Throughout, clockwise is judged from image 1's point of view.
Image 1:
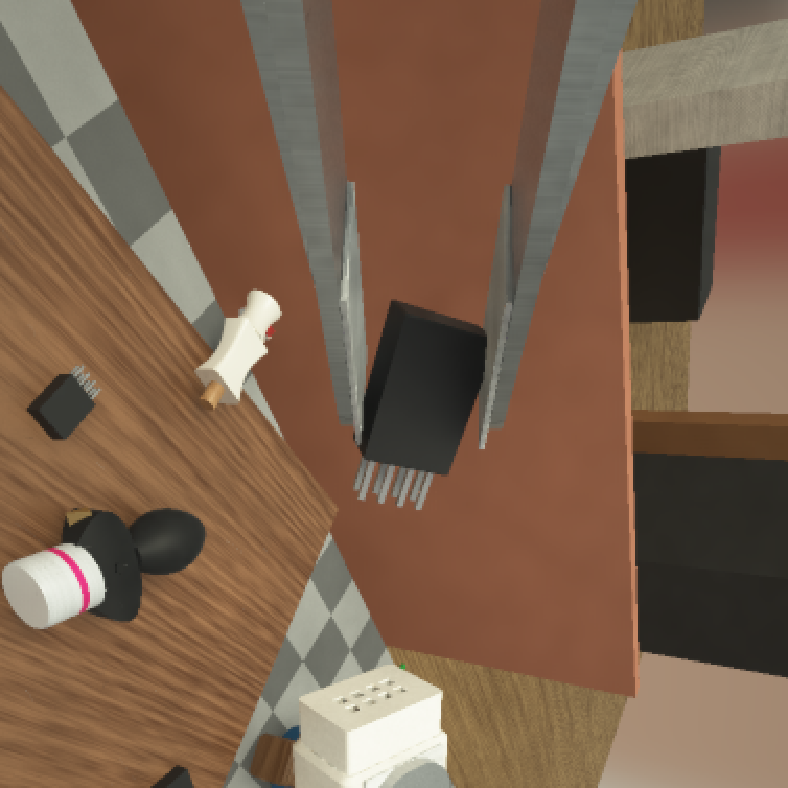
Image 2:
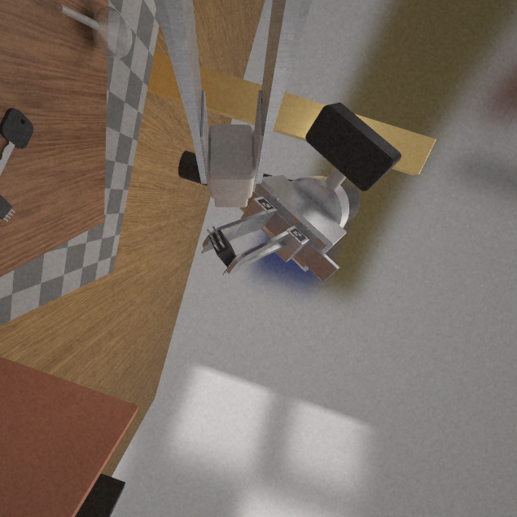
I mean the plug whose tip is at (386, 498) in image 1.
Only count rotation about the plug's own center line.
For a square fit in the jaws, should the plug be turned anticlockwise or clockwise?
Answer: clockwise
